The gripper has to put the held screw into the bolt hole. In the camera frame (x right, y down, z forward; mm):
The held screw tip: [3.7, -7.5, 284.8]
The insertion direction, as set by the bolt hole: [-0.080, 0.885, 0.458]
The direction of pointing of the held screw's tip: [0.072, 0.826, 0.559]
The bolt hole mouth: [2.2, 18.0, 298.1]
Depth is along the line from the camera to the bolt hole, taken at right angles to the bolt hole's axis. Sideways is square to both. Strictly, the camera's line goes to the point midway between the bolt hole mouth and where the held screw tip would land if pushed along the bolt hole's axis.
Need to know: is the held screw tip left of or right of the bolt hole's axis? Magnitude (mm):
0.8 mm left
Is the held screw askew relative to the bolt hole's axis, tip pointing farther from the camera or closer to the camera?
Farther
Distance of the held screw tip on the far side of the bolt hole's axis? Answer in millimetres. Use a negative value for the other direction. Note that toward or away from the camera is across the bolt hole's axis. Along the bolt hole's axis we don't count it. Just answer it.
-0.1
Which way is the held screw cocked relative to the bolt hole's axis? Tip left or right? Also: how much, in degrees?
8° right
